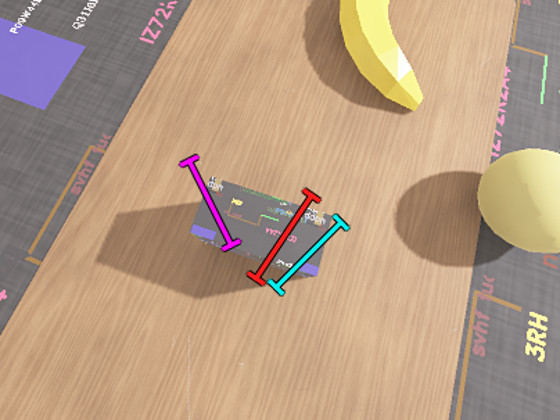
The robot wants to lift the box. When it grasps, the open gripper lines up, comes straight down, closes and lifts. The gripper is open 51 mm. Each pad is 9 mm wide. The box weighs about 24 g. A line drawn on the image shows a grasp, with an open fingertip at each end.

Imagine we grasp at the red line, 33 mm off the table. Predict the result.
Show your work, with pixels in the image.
Open fingertips: (256, 278) and (311, 195)
Way in: clear.
The fingers overlap it by 20 mm from their tips.
Width at the pads: 32 mm
Once gripped, the pads press on it about 15° from head-on.
Weight: about 24 g
Center of mass: (261, 230), 12 mm horizontally from the middle of where it's gripped
The pads can hold that.
Answer: It's held firmly, and lifts cleanly.
